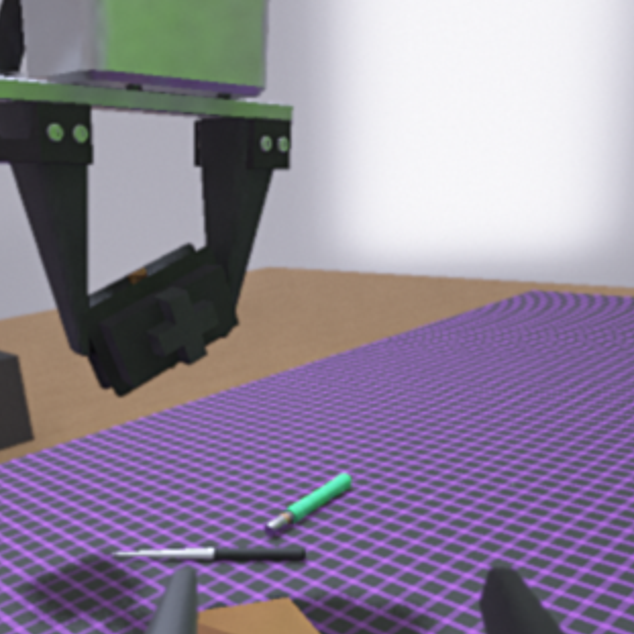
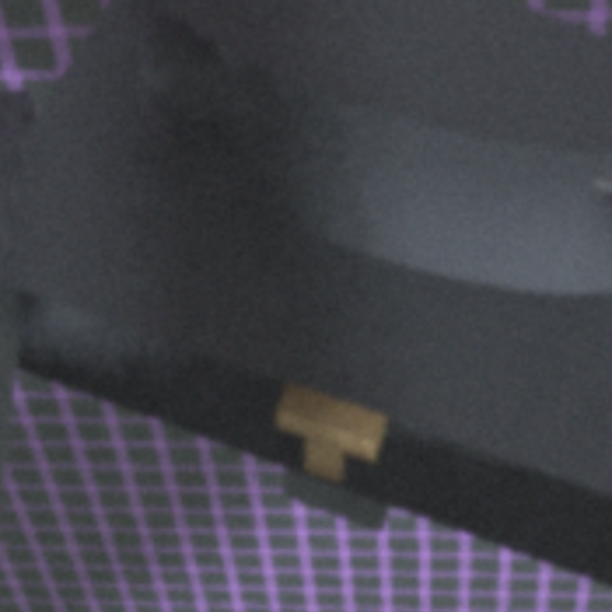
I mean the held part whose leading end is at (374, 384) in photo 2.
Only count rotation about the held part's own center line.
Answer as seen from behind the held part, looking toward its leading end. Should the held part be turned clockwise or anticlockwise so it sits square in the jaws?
Anticlockwise
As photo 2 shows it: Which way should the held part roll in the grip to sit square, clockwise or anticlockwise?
Anticlockwise
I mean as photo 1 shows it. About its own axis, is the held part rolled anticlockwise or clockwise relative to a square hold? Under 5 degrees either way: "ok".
Anticlockwise
